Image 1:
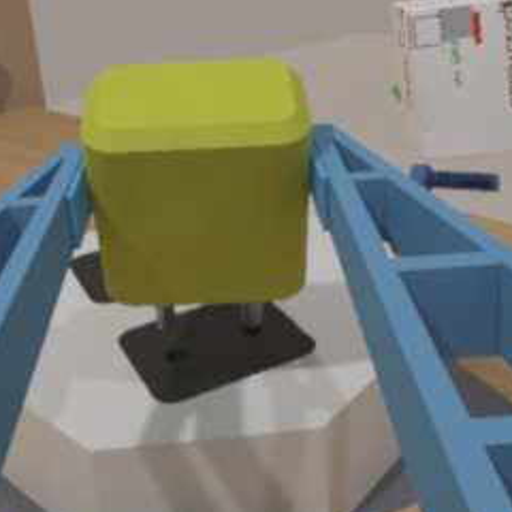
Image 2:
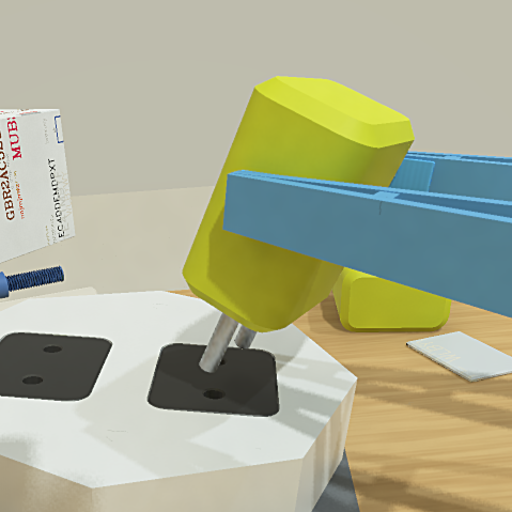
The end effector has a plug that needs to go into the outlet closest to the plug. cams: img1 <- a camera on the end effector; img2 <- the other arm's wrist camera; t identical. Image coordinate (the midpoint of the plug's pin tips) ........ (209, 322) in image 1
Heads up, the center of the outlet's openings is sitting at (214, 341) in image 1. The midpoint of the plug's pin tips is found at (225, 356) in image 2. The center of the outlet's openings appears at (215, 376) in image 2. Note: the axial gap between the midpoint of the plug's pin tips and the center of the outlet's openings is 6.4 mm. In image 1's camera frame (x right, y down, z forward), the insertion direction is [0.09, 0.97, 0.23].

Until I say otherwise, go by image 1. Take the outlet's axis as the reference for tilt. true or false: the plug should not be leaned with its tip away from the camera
true
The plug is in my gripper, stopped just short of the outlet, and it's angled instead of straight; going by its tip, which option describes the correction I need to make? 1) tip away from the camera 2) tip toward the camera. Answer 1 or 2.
2
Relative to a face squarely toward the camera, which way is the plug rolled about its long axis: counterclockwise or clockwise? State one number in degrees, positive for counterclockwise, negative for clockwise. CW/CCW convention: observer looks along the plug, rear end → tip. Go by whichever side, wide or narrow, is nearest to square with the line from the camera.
-2
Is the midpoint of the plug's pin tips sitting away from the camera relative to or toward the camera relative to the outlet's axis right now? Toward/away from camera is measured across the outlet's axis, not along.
Toward
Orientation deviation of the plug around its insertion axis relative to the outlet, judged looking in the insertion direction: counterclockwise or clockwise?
clockwise
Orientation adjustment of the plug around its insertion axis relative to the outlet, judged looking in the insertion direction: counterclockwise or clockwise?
counterclockwise
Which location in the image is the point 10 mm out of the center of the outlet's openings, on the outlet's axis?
(210, 301)
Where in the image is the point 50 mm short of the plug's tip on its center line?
(197, 144)
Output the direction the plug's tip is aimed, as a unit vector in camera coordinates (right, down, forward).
[0.05, 0.85, 0.53]
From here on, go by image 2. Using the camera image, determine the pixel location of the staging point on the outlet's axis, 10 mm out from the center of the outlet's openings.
(218, 339)
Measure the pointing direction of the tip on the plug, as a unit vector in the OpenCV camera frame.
[-0.34, 0.75, 0.57]
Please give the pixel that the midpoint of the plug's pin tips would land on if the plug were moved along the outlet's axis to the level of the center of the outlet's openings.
(223, 379)
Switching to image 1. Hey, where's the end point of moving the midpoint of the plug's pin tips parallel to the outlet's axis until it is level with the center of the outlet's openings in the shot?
(212, 347)
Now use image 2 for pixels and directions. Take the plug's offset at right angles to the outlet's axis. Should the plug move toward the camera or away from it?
away
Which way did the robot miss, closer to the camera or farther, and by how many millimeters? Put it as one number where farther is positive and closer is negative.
-1.5 mm
